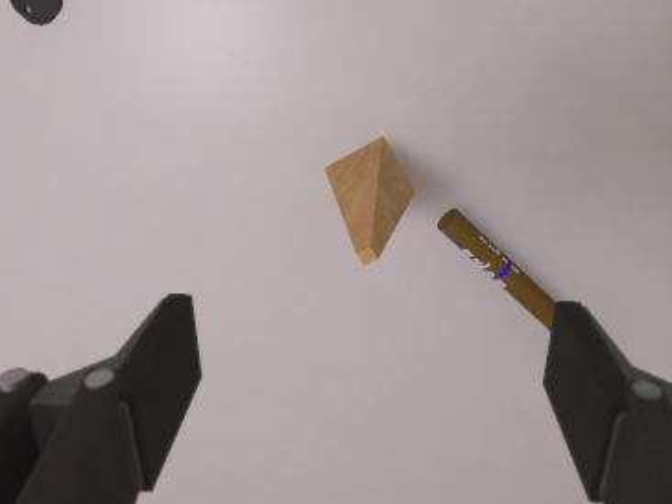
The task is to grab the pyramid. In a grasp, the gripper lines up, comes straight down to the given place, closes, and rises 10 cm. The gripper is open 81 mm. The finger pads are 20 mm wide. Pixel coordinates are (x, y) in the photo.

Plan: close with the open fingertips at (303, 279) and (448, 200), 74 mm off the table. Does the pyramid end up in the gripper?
Yes.
